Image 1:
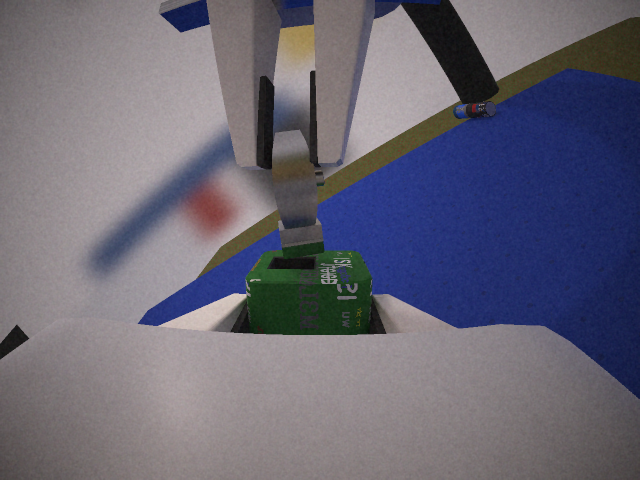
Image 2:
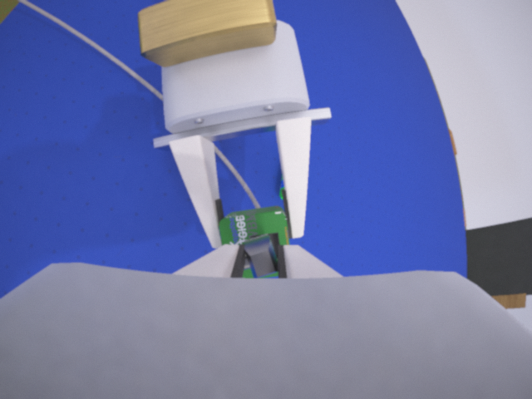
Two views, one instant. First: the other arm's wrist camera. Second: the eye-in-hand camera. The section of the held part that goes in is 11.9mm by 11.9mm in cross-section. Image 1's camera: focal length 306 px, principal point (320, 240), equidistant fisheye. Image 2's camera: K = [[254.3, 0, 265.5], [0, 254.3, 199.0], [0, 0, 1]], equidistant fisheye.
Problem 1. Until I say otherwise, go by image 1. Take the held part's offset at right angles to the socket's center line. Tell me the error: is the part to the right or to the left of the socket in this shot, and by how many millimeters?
To the right, 2.9 millimeters
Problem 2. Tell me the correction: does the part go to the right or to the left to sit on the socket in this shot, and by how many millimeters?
To the left, 2.9 millimeters
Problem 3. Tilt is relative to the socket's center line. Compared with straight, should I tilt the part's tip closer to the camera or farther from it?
Closer to the camera.
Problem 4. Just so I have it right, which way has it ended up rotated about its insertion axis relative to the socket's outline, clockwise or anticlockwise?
Anticlockwise
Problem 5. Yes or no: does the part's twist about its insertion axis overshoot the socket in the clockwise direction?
No
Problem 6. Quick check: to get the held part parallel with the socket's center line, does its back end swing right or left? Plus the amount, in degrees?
7° right
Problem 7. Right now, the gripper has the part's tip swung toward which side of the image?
Right
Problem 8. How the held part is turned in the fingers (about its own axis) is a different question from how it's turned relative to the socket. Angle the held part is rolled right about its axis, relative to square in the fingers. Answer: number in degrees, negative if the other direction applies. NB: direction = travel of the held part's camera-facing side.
18
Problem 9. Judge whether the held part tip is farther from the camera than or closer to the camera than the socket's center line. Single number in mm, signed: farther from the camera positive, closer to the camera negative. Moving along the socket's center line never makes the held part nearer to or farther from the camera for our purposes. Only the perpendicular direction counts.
-1.5
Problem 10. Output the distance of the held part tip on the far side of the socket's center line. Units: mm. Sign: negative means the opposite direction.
-1.5
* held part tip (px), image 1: (302, 249)
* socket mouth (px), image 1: (292, 262)
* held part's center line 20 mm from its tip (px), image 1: (293, 184)
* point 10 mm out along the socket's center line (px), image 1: (292, 230)
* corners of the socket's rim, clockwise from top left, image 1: (274, 256), (314, 257), (313, 268), (268, 268)
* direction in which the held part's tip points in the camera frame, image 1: [0.11, 0.95, 0.31]
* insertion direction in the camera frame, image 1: [0.00, 0.98, 0.20]
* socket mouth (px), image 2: (266, 247)
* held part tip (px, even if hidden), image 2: (259, 248)
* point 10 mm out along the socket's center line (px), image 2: (265, 253)
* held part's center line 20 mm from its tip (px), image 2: (261, 255)
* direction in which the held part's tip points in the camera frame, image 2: [-0.06, 0.03, 1.00]
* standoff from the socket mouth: 4.4 mm
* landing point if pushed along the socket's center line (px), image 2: (260, 245)
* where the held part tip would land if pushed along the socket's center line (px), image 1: (302, 263)
